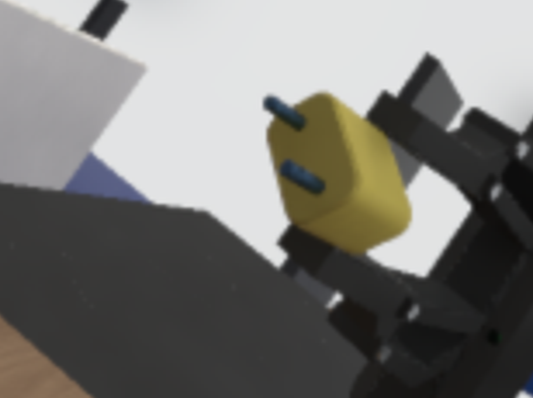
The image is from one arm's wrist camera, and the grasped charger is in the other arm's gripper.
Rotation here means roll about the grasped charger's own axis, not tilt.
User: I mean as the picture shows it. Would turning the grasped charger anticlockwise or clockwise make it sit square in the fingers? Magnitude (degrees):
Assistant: Anticlockwise, 32°
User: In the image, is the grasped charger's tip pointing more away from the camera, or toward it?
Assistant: Toward
